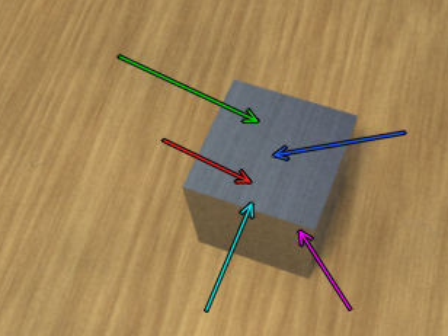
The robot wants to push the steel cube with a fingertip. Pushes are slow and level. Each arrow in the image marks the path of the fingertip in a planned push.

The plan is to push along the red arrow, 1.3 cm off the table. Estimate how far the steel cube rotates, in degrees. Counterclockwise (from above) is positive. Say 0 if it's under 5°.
0
